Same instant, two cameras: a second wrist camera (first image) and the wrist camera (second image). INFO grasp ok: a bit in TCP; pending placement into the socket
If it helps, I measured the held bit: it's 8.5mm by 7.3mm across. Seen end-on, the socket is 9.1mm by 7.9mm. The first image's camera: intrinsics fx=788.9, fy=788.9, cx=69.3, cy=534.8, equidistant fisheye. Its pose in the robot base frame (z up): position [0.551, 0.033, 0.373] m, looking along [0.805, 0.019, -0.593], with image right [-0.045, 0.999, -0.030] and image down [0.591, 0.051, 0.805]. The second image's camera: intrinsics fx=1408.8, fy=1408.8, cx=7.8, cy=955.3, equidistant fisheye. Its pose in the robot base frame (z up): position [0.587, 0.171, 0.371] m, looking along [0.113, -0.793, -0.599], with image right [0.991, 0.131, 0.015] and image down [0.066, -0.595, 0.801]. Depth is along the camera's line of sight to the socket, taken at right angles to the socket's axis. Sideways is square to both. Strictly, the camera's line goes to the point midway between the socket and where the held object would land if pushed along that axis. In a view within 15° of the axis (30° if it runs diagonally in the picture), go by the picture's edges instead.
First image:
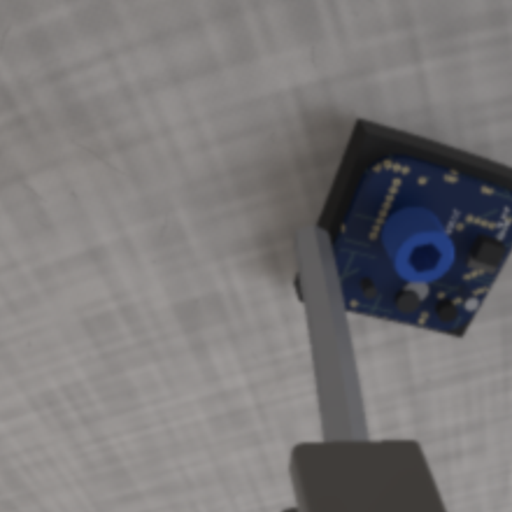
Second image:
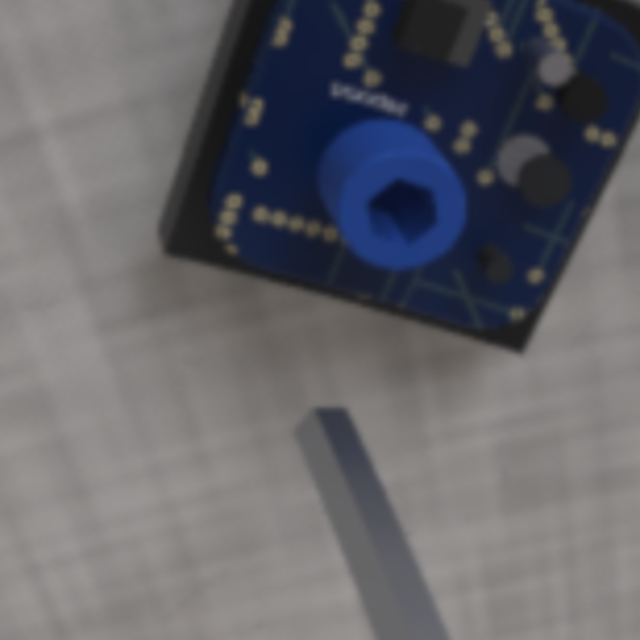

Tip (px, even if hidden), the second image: x=324, y=428
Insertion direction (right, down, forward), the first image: [0.03, -0.80, 0.59]
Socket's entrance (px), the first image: x=424, y=258
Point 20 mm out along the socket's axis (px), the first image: x=451, y=309
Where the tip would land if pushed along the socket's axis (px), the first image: x=308, y=232

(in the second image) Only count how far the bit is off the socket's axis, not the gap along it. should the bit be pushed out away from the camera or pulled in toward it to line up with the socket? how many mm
pulled in toward the camera, 22.5 mm

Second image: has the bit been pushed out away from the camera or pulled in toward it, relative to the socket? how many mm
pushed out away from the camera, 22.5 mm

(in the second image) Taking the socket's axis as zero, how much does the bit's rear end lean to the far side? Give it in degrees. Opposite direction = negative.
6

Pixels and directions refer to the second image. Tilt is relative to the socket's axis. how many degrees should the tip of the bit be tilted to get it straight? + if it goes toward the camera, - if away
-6°
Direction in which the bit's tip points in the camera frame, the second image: [-0.10, -0.84, 0.54]

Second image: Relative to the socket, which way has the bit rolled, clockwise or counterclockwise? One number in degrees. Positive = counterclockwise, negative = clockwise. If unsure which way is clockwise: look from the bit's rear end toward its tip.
13
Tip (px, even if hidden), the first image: x=310, y=237

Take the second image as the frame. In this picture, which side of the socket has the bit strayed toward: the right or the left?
It has strayed toward the left.
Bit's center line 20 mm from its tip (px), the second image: x=368, y=530
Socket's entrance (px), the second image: x=402, y=212
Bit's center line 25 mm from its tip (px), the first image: x=325, y=312
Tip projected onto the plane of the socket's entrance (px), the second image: x=321, y=419

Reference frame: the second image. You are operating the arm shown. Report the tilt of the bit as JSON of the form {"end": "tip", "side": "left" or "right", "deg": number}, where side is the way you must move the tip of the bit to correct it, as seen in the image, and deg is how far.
{"end": "tip", "side": "right", "deg": 2}

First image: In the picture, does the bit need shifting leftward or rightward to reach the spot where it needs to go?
It needs shifting rightward.

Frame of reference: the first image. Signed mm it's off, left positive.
22.6 mm
